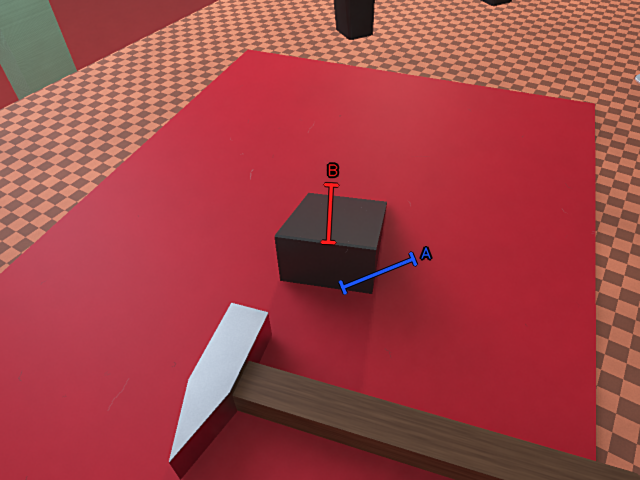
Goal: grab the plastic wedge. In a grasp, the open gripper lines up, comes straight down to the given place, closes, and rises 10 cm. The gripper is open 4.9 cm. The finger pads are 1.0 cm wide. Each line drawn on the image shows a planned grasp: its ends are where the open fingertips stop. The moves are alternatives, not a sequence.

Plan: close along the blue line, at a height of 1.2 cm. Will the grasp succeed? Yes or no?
No

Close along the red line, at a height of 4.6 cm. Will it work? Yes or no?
No
